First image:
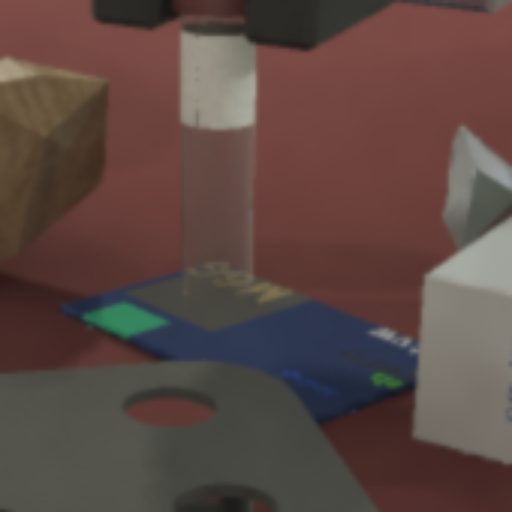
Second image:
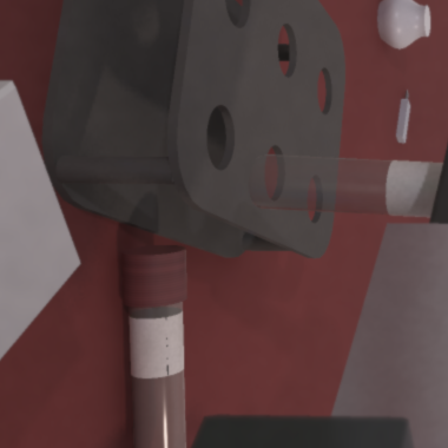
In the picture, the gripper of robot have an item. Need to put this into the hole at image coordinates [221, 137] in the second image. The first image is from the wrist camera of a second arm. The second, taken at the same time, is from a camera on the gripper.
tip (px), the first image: (216, 293)
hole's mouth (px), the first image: (170, 406)
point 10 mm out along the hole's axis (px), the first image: (171, 338)
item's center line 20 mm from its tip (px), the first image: (217, 153)
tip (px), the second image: (258, 181)
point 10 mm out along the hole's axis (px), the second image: (271, 138)
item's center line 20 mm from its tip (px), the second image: (366, 186)
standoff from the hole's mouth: 11.8 mm
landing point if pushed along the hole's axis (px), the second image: (194, 180)
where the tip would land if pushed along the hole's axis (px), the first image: (213, 371)

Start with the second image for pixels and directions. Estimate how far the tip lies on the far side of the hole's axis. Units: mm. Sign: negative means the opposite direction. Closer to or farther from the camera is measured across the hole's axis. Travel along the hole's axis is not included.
-11.1

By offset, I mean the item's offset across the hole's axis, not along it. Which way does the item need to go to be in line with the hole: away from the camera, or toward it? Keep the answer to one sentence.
It needs to go away from the camera.

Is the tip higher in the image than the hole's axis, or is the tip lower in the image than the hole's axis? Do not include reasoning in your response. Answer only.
lower

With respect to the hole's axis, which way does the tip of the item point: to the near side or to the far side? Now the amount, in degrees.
0°

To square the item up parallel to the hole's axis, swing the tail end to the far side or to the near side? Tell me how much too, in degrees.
0°

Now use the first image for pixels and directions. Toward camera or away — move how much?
12.5 mm toward the camera.
